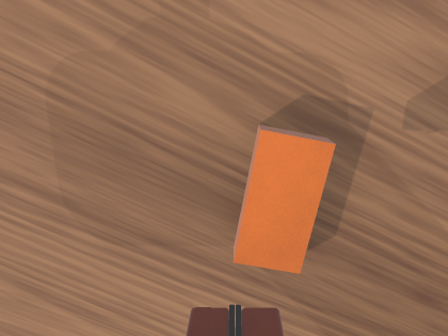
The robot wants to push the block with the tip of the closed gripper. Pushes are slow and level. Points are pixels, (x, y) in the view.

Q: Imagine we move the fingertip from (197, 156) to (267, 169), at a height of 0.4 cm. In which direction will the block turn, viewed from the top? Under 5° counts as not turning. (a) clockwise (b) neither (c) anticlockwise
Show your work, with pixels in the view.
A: In the view, it goes mostly right.
The center of mass is at (279, 200).
The push's line passes above the center of mass.
Pushing right, above the center of mass, turns it clockwise.
Answer: a
